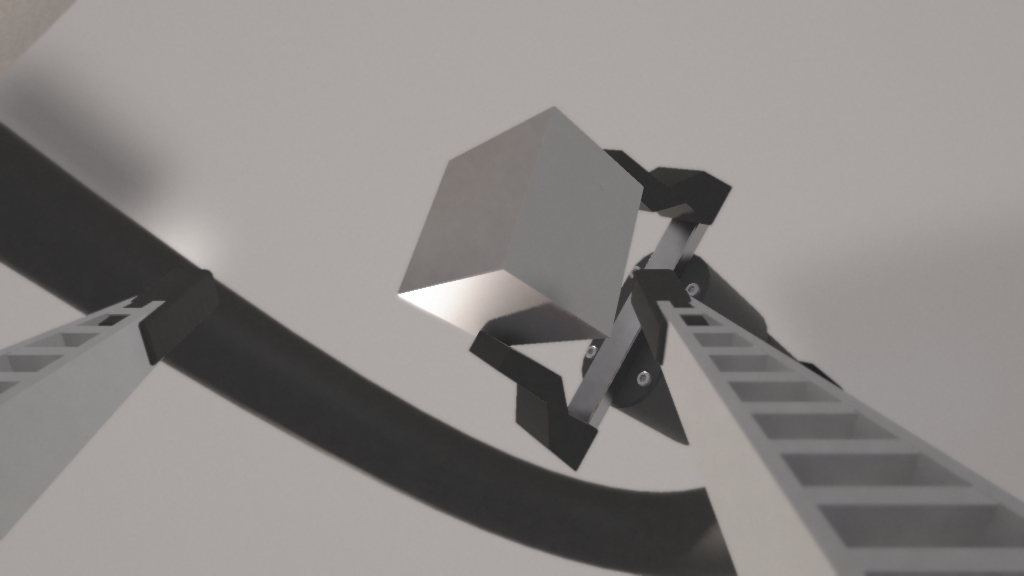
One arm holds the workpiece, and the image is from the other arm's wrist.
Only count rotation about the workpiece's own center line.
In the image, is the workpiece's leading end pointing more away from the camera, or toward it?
Toward
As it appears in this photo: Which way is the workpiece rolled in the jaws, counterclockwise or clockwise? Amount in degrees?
Counterclockwise, 22°
